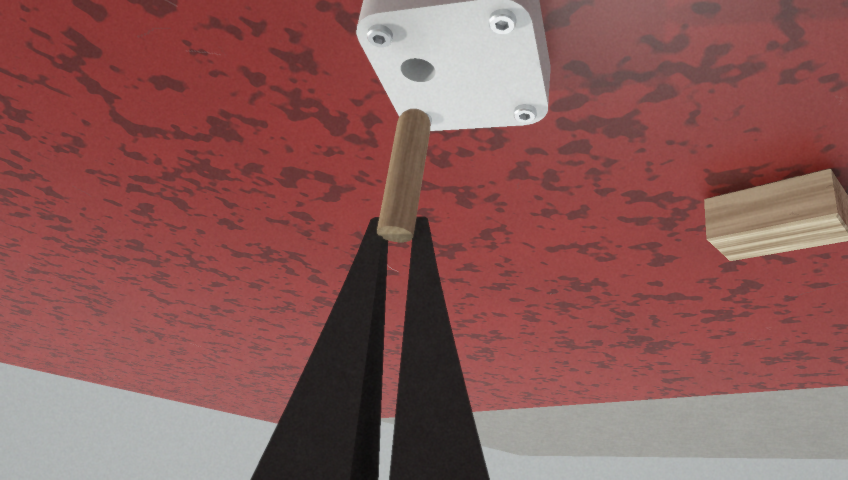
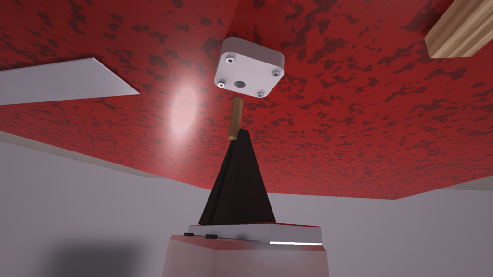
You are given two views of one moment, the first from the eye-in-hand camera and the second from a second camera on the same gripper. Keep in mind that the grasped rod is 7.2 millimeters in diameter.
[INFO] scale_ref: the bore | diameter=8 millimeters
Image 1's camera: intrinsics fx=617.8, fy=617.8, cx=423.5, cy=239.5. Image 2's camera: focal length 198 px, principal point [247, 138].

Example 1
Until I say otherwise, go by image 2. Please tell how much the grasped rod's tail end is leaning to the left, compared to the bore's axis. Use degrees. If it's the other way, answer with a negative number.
0
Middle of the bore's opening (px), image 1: [418, 70]
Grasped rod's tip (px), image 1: [416, 112]
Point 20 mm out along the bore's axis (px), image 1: [404, 145]
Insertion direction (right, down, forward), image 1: [0.14, -0.90, 0.41]
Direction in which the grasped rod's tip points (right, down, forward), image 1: [0.14, -0.90, 0.41]
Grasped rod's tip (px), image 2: [237, 97]
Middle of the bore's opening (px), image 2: [239, 84]
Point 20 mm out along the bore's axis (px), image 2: [236, 109]
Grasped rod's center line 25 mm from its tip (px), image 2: [233, 131]
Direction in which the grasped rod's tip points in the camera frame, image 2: [0.08, -0.93, 0.35]
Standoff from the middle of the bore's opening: 12.0 mm
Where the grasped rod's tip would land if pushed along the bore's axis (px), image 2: [239, 82]
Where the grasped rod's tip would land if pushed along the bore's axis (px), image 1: [423, 68]
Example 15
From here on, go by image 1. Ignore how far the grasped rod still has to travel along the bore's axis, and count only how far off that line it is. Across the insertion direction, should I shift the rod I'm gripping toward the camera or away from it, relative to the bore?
I should shift it away from the camera.
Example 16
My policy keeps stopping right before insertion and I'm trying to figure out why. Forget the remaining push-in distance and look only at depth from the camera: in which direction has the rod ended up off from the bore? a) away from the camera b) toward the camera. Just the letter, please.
b
